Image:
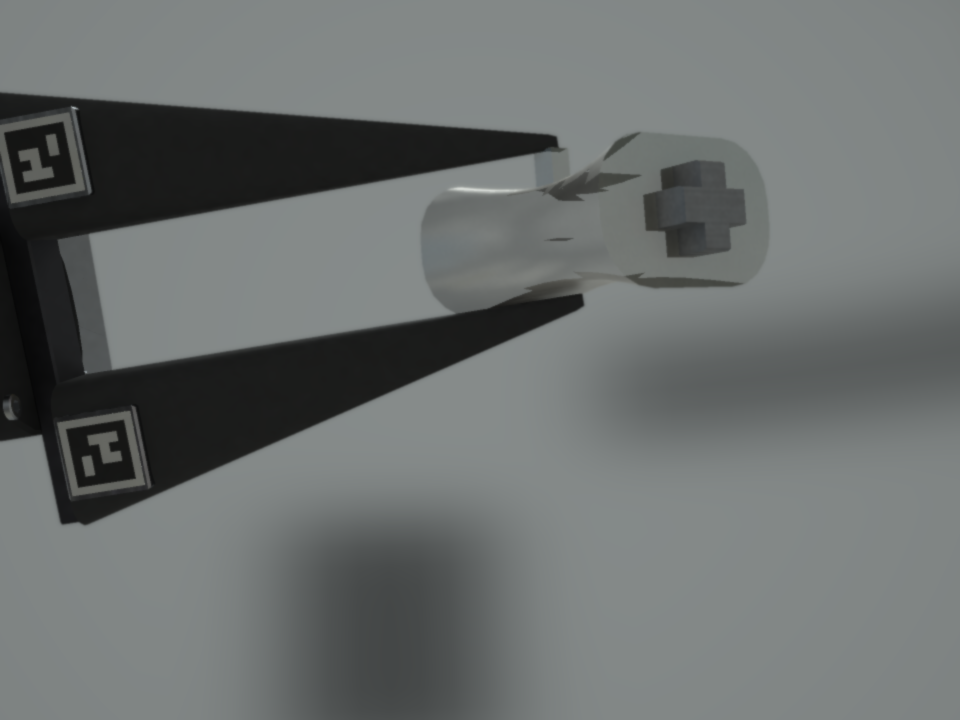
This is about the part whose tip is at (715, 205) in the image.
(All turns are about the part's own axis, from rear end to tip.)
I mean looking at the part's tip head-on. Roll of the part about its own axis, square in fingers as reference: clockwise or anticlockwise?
clockwise
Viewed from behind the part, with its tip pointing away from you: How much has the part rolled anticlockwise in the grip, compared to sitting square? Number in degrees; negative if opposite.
9
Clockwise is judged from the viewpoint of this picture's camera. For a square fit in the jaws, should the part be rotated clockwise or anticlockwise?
anticlockwise
